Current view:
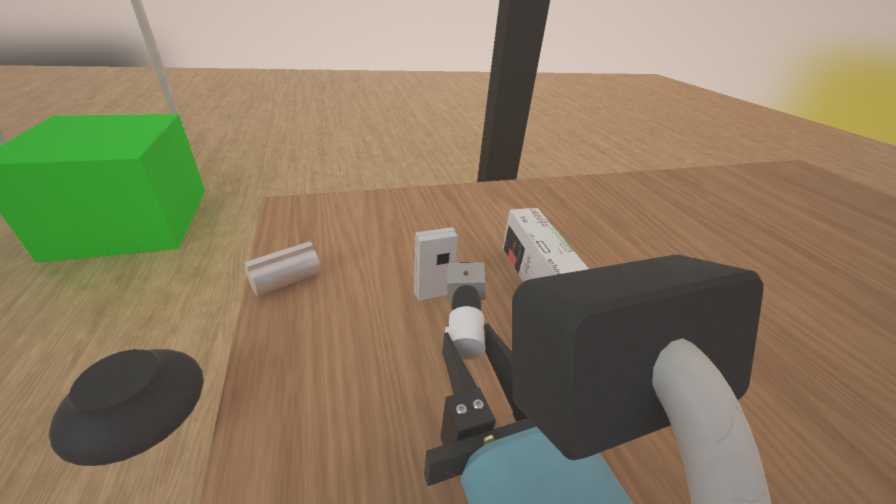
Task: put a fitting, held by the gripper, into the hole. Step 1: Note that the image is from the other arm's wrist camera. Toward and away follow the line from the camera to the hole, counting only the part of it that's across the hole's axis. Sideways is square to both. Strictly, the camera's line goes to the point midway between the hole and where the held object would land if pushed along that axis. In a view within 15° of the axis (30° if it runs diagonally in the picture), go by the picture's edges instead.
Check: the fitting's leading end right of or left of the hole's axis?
right
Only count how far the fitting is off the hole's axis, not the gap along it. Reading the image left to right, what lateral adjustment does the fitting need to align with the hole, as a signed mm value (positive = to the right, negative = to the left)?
-12 mm
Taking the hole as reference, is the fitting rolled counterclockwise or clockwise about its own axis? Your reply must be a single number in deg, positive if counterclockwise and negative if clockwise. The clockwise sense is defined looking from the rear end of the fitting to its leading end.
7
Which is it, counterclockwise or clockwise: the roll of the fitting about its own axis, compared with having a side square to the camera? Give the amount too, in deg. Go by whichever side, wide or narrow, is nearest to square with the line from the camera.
2° counterclockwise
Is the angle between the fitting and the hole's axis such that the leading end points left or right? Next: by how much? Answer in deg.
19° right
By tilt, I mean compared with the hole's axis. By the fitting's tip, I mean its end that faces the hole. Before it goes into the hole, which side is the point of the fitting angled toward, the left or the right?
It's angled toward the right.
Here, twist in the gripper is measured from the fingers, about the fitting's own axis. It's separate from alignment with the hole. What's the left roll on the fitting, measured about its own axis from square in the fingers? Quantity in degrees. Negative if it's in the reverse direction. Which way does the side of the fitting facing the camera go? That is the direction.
8
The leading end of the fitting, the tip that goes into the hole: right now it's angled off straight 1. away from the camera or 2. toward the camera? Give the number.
1
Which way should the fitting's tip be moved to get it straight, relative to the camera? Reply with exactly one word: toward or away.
toward
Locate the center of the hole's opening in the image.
(443, 258)
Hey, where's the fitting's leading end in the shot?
(466, 267)
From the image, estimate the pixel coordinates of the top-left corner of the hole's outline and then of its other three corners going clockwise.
(437, 254), (449, 252), (448, 263), (436, 265)
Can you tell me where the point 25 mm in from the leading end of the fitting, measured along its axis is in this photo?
(466, 289)
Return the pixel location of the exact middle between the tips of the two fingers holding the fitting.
(464, 336)
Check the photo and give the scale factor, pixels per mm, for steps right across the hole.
1.3
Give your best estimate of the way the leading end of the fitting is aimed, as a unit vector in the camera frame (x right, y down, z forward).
[0.05, -0.56, 0.83]
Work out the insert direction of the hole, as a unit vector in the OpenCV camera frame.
[-0.34, -0.57, 0.75]
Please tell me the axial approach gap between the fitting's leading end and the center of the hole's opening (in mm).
17
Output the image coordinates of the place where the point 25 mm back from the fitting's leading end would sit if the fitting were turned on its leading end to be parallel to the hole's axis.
(480, 289)
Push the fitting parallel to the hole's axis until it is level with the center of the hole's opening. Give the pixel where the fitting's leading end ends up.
(458, 253)
